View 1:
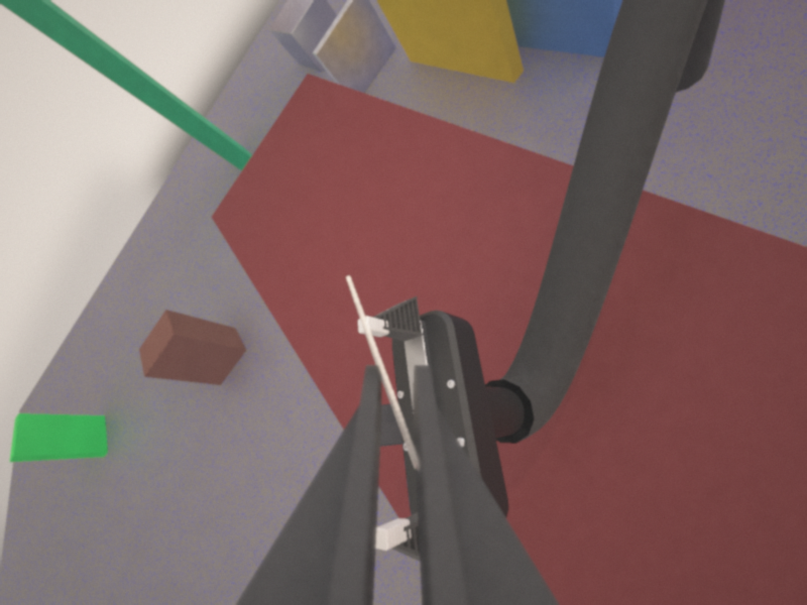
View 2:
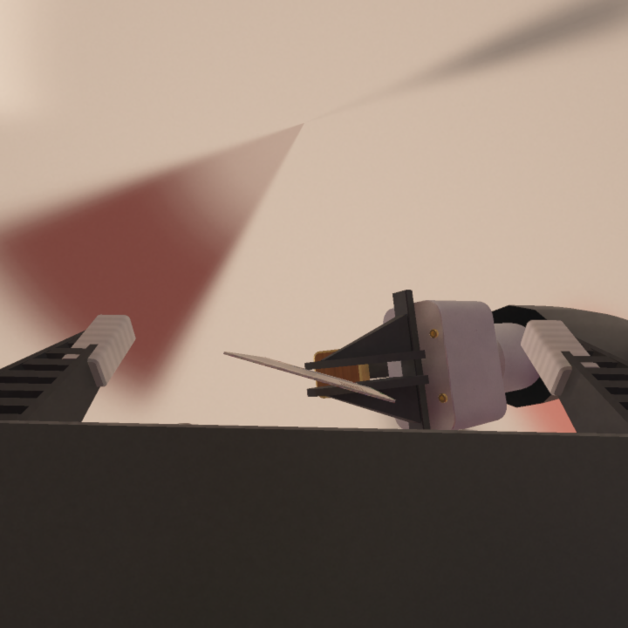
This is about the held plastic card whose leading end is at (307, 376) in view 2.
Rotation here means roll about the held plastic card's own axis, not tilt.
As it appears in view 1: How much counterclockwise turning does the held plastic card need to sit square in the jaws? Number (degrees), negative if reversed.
-21

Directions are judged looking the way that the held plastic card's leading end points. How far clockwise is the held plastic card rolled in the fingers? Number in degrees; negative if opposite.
-21

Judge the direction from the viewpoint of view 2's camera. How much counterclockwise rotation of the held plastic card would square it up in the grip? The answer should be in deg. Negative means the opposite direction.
21
